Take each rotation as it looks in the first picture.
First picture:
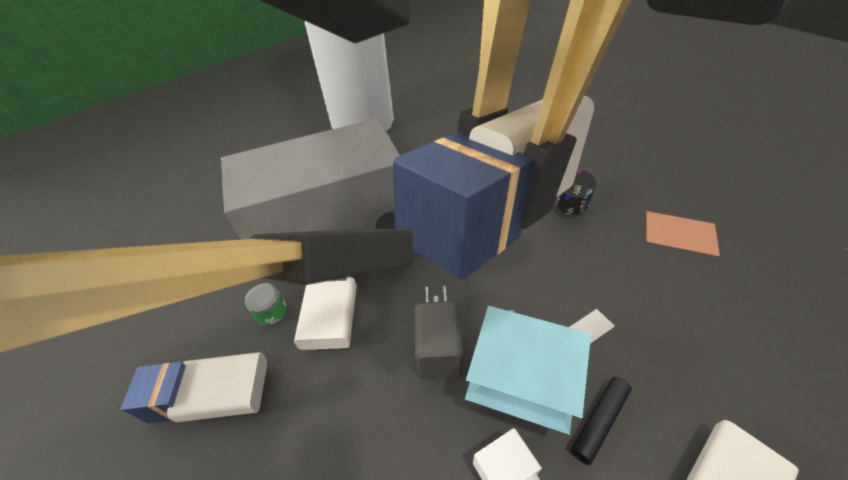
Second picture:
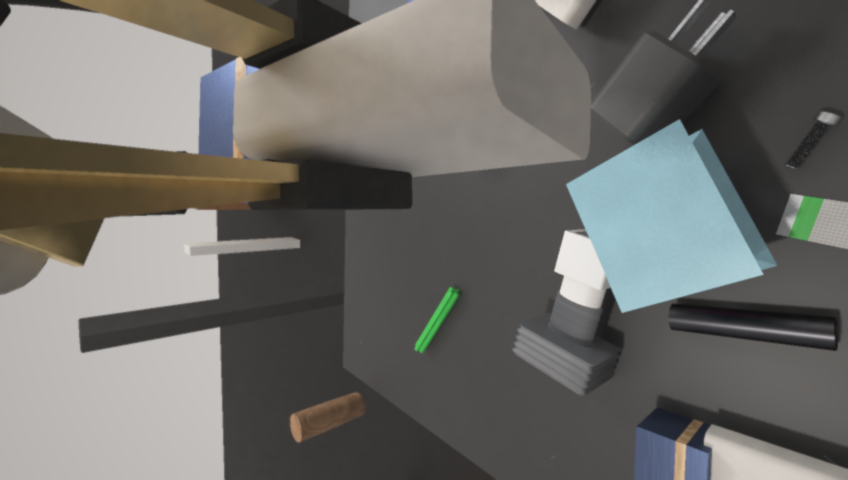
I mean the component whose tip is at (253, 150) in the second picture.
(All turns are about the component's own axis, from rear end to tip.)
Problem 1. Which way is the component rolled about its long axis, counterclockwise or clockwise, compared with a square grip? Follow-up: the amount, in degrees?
5 deg counterclockwise
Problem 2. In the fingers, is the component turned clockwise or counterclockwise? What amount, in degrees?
5 deg counterclockwise
